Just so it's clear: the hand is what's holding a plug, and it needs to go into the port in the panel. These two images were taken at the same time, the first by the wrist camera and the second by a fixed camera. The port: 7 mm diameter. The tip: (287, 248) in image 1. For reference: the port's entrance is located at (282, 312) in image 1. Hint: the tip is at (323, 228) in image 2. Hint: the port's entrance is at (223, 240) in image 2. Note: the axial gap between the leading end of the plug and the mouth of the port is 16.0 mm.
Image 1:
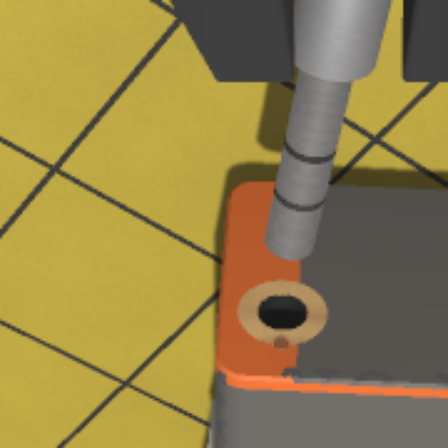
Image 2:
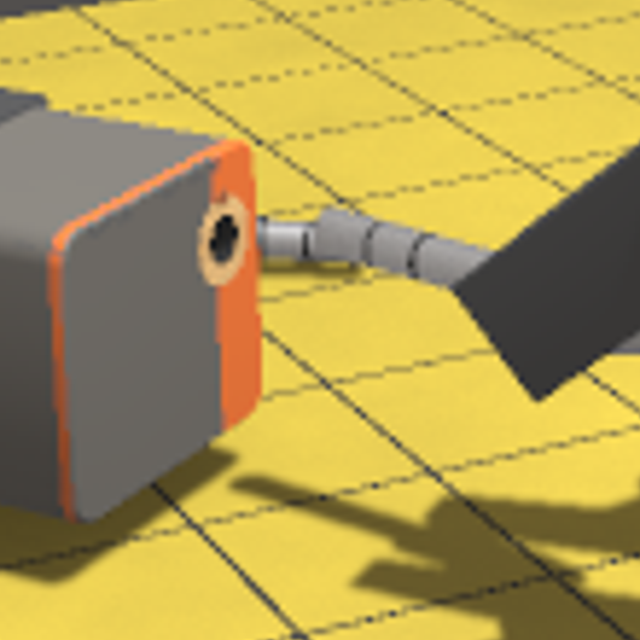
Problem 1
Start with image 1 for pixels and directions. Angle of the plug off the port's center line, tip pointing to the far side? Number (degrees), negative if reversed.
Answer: -1.9
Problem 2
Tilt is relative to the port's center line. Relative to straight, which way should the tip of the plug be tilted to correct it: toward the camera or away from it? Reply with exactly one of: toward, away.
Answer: away
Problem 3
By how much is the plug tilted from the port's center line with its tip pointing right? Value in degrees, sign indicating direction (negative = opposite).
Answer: -7.5
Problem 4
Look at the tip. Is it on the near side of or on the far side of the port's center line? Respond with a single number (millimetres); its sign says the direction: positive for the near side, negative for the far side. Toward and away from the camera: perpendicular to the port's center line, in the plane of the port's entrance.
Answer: 4.3
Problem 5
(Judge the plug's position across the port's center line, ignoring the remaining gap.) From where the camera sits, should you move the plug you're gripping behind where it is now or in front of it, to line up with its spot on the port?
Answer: Behind
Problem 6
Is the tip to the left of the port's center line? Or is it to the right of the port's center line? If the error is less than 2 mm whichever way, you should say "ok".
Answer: ok
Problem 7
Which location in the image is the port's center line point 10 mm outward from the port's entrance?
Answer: (285, 259)
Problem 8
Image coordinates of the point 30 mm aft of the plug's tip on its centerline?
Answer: (331, 53)
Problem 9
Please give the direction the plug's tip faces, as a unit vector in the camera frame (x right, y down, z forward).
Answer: [-0.17, 0.66, 0.73]
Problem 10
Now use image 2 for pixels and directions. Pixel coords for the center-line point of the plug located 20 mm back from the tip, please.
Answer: (445, 262)
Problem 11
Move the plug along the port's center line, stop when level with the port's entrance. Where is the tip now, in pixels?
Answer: (221, 210)
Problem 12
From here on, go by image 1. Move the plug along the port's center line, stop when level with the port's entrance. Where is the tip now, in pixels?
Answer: (283, 334)
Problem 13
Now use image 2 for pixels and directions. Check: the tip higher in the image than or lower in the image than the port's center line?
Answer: higher
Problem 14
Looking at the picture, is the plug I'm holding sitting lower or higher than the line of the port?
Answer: higher
